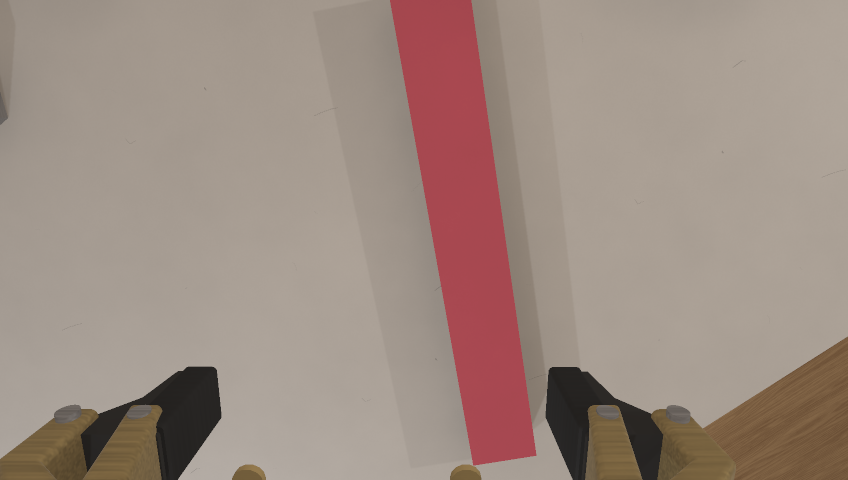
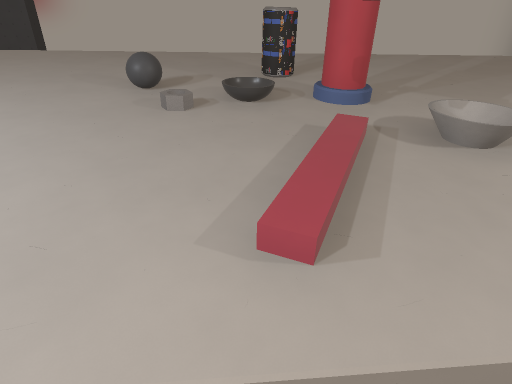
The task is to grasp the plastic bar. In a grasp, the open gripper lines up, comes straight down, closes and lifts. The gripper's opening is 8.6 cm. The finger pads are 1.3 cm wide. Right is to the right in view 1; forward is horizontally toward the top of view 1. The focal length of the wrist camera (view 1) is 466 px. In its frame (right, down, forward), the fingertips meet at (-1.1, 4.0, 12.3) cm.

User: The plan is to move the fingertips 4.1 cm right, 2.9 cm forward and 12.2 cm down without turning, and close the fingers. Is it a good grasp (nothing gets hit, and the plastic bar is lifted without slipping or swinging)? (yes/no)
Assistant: yes

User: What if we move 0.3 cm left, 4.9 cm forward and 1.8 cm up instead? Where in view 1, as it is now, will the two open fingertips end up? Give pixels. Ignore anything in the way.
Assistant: (145, 221) and (568, 222)

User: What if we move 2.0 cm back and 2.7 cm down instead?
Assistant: (261, 401) and (522, 401)

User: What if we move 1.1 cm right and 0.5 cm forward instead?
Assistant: (261, 374) and (590, 375)
